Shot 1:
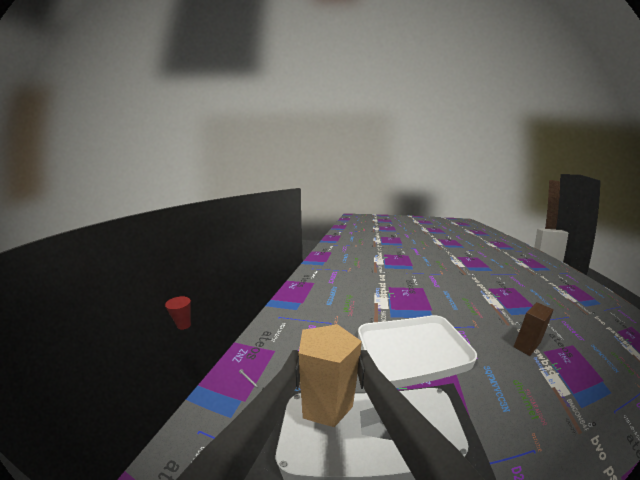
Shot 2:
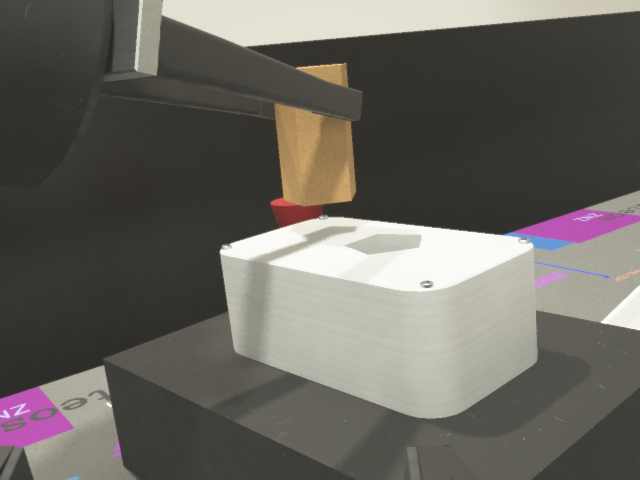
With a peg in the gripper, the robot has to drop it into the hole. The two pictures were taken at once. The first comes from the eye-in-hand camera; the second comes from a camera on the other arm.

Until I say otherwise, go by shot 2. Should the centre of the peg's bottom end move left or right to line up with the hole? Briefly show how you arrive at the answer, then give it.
Lower end at (322, 197), hole at (385, 243)
Gap along the axis ≈ 14.1 mm
Pushed straight in, it lands at (326, 232)
Its miss has a component of 58.4 px left
Scale that way ≈ 2.65 px/mm
Offset = 58.4 / 2.65 = 22.0 mm
Answer: right
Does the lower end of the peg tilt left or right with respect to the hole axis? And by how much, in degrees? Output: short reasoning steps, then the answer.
Lower end at (322, 197)
30 mm back along its center line: (315, 120)
If it were straight, that would be at (313, 120)
The difference has a component of 1.6 px right
At about 2.62 px/mm, that's 1.6 / 2.62 = 0.6 mm
Its upper end leans asin(0.6 / 30) = 1° that way, so its lower end points left
Answer: left, 1°
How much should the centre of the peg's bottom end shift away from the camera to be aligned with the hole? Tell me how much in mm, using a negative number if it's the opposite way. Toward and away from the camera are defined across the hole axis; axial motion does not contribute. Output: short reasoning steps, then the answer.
Shot 2: lower end at (322, 197), hole at (385, 243)
Shot 1: lower end at (325, 407), hole at (381, 421)
Let g be the gap along the axis, d the offset away from shot 2's camera, and s the offset to the right in shot 2
s ≈ -22.0 mm
In shot 2 it looks 19.8 mm out along the axis: 0.97 g + 0.25 d + 0.01 s = 19.8
In shot 1 it looks -32.3 mm across the axis (right is positive): -0.9 d + 0.44 s = -32.3
Solving: g = 14.2 mm, d = 25.1 mm
Answer: -25.1
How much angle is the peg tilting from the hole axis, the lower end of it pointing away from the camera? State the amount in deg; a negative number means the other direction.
0
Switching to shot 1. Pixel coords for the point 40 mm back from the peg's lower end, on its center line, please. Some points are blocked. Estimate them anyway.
(327, 357)
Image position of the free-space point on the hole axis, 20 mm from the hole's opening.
(386, 402)
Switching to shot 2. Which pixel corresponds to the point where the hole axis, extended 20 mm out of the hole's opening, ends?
(381, 188)
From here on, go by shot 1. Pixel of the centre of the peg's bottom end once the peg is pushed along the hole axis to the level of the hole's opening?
(325, 419)
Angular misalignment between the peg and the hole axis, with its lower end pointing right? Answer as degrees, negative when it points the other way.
-1
